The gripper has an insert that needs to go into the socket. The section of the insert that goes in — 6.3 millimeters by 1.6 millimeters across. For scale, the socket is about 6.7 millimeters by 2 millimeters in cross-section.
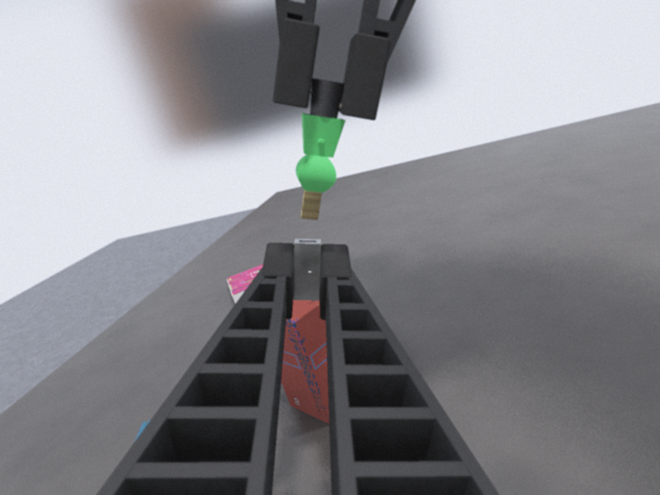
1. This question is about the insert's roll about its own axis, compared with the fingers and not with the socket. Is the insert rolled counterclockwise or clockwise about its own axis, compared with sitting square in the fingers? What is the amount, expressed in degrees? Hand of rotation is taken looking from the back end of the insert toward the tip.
8° counterclockwise
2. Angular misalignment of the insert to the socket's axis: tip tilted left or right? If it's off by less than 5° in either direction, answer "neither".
left
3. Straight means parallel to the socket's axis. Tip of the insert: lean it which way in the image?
Right
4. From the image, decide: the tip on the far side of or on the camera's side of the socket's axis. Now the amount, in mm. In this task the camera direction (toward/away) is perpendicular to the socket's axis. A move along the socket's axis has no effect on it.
8 mm to the camera's side
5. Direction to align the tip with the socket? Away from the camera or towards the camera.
away
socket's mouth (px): [307, 241]
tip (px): [309, 218]
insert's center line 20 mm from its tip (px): [317, 163]
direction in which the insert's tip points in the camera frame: [-0.15, 0.93, 0.34]
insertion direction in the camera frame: [-0.04, 0.94, 0.35]
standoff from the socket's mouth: 11 mm
